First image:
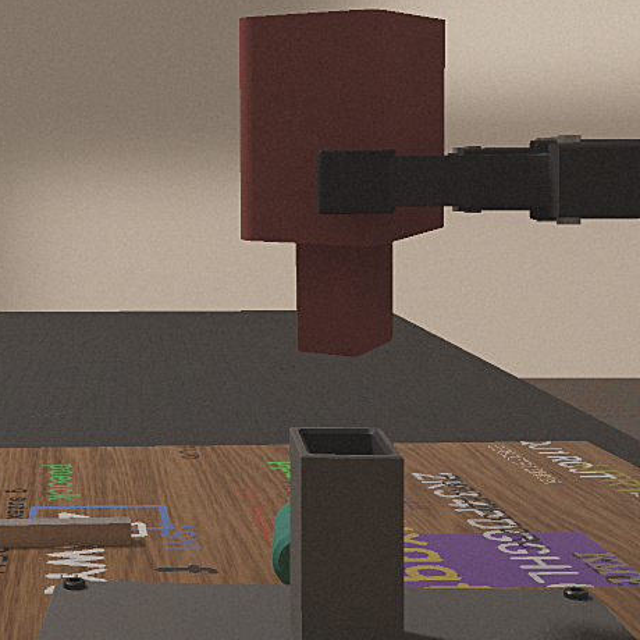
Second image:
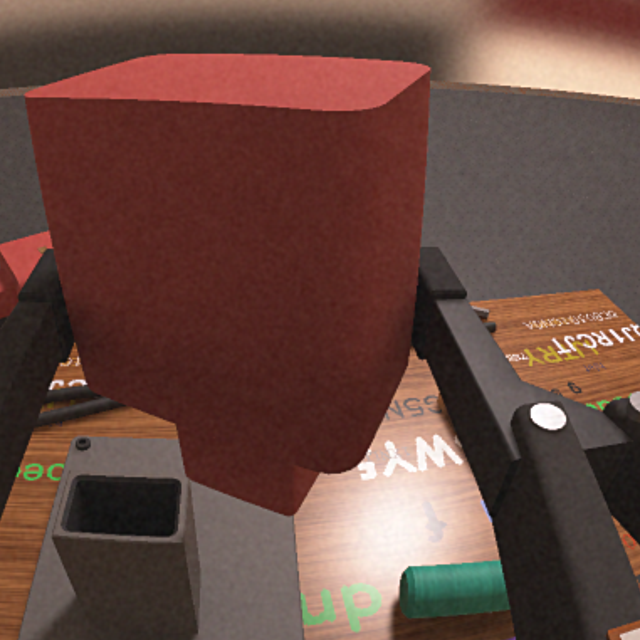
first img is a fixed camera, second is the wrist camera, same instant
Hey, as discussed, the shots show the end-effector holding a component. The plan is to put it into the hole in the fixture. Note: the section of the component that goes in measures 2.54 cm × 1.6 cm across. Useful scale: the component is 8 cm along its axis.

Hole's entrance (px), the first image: (343, 440)
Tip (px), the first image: (345, 345)
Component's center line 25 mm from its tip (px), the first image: (345, 246)
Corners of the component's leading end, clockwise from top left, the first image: (297, 351), (335, 335), (391, 340), (356, 357)
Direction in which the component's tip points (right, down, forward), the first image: [0.02, 1.00, 0.09]
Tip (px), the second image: (255, 473)
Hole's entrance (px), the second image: (122, 505)
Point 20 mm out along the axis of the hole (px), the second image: (108, 447)
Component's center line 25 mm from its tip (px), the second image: (247, 383)
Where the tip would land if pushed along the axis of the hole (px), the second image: (254, 521)
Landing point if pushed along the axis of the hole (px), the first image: (345, 414)
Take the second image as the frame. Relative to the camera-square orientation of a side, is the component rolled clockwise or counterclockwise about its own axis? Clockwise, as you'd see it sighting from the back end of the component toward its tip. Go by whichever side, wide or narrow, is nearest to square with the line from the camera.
Clockwise
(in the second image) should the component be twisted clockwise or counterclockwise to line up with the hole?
counterclockwise
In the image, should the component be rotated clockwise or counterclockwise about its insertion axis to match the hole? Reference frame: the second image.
counterclockwise
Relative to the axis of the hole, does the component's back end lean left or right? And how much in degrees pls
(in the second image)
3.1° left
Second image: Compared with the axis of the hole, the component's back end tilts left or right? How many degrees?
3.1° left
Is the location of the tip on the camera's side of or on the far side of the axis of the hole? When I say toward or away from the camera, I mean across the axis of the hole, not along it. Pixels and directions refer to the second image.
Camera's side
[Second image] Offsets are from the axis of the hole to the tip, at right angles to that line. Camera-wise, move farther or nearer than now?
Farther
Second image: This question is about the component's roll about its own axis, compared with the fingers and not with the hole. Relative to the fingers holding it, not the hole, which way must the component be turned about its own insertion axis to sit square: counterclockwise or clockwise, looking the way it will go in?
Counterclockwise
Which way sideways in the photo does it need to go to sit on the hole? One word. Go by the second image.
left
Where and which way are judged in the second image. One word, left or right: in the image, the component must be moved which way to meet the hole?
left
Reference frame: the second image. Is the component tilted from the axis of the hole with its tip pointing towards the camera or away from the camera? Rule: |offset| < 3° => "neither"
neither
